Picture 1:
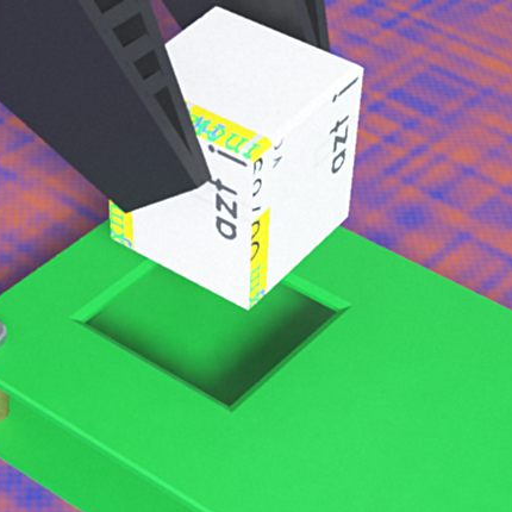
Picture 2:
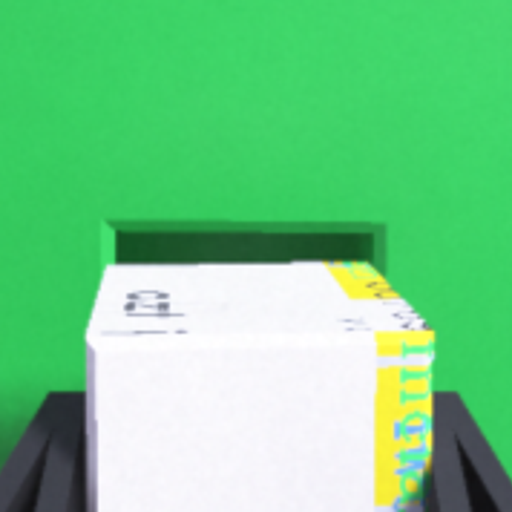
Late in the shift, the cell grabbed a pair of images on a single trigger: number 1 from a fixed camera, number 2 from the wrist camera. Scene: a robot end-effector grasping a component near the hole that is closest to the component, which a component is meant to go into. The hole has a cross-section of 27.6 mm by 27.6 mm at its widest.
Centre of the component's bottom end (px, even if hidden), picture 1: [230, 231]
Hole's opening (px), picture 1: [212, 311]
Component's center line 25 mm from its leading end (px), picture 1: [233, 79]
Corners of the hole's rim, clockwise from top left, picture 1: [81, 317], [196, 230], [340, 305], [229, 403]
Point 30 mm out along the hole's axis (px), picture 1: [224, 140]
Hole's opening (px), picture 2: [242, 361]
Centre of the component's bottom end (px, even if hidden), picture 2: [237, 389]
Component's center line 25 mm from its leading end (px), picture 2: [261, 502]
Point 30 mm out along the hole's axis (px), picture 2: [240, 468]
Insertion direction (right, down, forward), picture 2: [0.00, -0.07, 1.00]
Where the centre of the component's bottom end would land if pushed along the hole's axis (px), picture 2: [239, 344]
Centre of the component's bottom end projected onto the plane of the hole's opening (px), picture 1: [223, 315]
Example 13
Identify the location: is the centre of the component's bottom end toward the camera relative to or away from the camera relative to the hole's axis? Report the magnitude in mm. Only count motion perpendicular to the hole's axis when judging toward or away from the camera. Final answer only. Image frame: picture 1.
Toward, 1 mm
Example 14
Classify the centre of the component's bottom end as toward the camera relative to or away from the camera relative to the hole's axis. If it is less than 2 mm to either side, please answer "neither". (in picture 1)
neither
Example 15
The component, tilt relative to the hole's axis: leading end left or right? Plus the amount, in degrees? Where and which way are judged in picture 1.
Right, 2.7°
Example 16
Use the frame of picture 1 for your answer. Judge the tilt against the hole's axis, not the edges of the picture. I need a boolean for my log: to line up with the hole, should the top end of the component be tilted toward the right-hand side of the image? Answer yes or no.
yes
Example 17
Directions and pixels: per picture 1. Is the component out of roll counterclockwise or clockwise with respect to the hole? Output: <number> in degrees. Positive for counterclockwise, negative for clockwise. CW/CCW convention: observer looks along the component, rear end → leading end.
0.6
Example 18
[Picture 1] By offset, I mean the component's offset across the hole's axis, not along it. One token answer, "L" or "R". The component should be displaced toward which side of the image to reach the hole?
L
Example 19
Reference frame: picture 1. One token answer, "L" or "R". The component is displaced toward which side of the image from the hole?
R
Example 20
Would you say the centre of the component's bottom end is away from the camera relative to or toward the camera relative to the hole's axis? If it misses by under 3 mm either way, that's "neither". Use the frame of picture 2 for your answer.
neither
